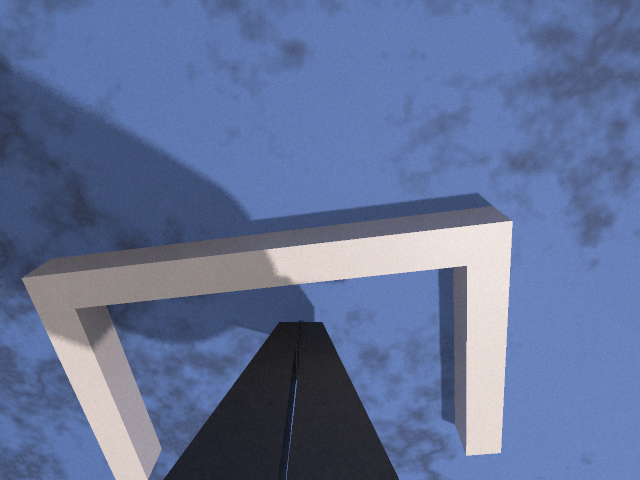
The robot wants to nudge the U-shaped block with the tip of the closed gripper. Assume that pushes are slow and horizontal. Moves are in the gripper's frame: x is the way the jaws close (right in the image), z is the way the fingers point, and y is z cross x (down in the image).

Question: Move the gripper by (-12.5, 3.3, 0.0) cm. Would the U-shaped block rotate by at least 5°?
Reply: No.

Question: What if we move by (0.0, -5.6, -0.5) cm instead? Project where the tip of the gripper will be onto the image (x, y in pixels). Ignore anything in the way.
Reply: (297, 201)

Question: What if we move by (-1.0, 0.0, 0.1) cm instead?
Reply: (277, 333)

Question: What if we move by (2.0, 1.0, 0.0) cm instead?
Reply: (352, 357)

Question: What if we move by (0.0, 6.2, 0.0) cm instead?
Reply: (303, 448)

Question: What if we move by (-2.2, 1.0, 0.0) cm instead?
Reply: (247, 354)
